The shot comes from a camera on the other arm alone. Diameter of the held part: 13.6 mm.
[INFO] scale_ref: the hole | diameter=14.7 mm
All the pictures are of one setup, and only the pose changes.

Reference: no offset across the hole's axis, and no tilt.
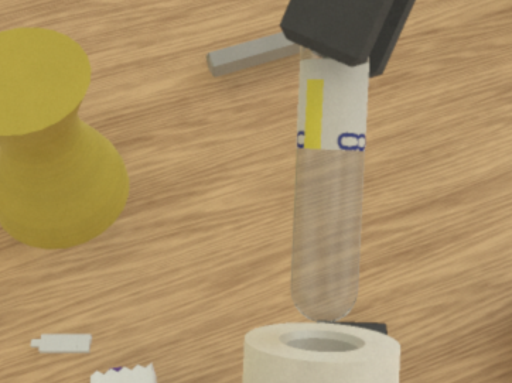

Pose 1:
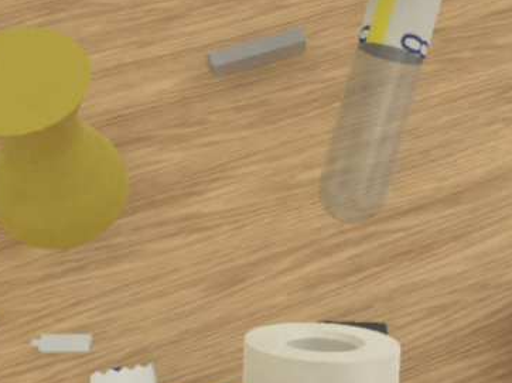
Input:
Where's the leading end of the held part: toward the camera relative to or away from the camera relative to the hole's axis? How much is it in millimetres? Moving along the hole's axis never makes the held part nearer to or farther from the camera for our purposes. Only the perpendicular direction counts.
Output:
Toward, 2.5 mm
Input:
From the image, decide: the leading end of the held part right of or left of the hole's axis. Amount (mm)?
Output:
Right, 3.2 mm
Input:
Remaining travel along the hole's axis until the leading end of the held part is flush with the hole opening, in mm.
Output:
24.2 mm

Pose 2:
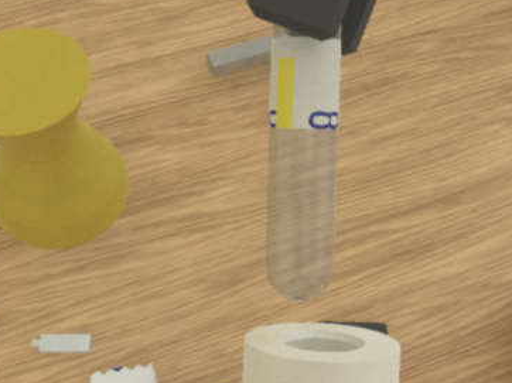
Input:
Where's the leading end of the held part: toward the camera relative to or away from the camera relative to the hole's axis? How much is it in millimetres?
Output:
Away, 1.0 mm
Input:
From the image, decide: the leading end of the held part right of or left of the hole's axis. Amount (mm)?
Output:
Left, 5.1 mm
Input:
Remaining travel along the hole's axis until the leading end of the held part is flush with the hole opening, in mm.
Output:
8.0 mm

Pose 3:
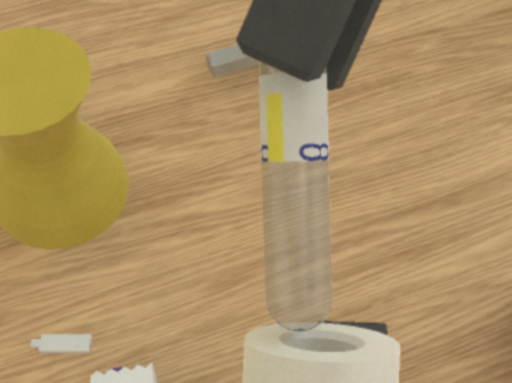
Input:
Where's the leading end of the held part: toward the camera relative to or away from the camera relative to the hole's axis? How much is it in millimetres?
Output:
Away, 2.1 mm
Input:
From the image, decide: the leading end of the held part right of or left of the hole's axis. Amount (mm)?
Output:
Left, 4.5 mm
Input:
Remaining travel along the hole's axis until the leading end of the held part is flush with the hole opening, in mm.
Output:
1.3 mm

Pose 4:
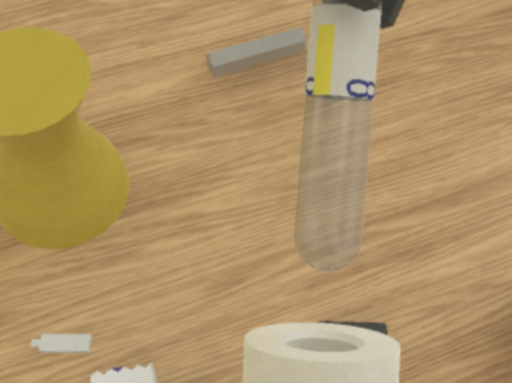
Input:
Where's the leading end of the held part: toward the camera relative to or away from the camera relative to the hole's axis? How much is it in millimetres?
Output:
Away, 0.1 mm
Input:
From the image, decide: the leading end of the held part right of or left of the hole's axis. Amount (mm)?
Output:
Right, 0.1 mm
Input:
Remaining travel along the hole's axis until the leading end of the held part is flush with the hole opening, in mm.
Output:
14.2 mm

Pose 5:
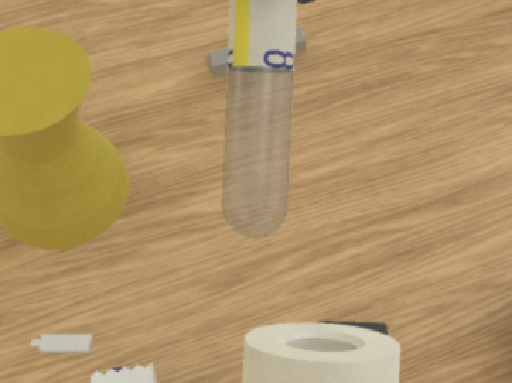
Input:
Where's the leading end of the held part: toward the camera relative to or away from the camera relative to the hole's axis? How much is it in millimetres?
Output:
Away, 5.1 mm
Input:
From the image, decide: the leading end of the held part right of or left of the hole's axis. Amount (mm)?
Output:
Left, 14.8 mm
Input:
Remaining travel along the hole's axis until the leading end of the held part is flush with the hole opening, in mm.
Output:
19.6 mm

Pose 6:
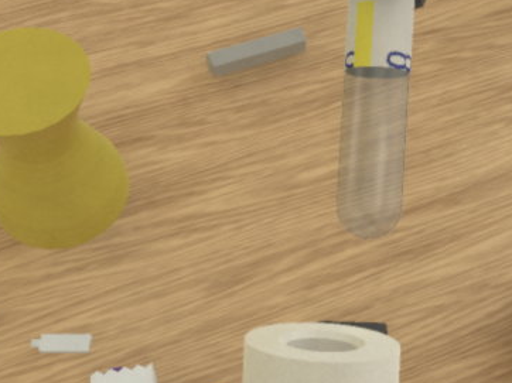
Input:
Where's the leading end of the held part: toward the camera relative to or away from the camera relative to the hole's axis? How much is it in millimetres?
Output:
Away, 5.4 mm
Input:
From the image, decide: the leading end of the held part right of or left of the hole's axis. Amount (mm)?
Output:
Right, 8.2 mm
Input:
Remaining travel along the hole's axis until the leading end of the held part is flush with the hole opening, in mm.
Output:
20.4 mm

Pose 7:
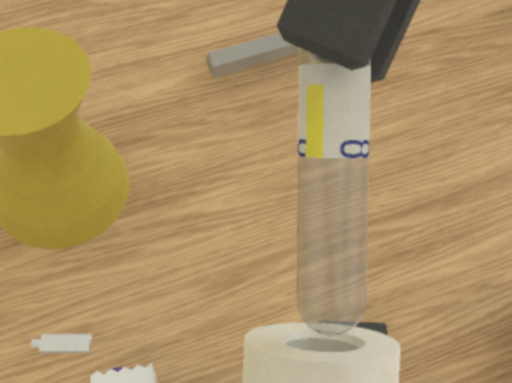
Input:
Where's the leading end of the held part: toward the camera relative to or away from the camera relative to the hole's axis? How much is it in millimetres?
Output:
Toward, 4.5 mm
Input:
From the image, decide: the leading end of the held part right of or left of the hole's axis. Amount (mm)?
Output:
Right, 1.7 mm
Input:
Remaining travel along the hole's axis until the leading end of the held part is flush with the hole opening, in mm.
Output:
2.6 mm
